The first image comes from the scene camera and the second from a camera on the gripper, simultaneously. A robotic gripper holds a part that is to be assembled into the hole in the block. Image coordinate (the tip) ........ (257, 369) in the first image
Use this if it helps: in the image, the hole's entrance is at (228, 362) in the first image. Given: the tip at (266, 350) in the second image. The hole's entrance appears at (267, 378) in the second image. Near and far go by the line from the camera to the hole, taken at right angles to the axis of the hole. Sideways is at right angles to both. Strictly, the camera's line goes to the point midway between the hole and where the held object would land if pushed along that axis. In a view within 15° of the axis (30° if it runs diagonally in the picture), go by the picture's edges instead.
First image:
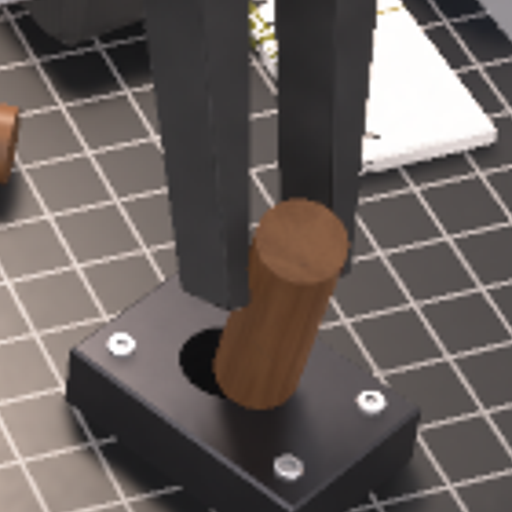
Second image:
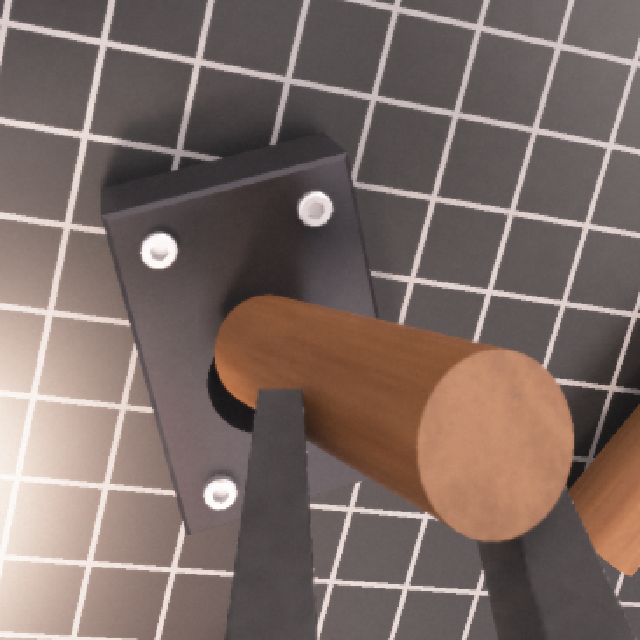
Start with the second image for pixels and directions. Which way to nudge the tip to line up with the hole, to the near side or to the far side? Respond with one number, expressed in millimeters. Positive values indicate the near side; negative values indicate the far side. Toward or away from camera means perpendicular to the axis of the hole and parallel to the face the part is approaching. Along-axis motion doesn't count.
-5.4
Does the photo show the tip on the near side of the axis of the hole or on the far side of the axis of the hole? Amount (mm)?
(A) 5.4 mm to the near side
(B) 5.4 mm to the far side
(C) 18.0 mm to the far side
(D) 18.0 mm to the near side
A
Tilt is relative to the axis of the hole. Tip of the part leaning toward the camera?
No
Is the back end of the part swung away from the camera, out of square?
No
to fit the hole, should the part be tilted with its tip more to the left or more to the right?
right
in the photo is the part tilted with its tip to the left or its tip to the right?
left
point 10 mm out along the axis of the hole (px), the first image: (235, 317)
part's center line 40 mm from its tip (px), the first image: (296, 258)
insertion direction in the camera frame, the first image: [0.00, 0.76, 0.65]
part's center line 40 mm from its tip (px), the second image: (453, 425)
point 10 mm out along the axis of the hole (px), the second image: (284, 421)
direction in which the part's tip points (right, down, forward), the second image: [-0.34, 0.11, 0.93]
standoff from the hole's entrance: 3.2 mm
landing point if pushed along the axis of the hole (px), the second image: (261, 338)
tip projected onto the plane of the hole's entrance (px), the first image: (254, 383)
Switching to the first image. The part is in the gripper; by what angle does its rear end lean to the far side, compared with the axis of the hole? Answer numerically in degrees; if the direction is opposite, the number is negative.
-20
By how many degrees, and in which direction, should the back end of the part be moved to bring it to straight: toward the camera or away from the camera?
20°, away from the camera
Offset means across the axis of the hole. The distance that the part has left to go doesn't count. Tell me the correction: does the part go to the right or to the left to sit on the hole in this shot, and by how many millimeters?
To the left, 4.3 millimeters
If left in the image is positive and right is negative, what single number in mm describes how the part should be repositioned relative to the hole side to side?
+4.3 mm
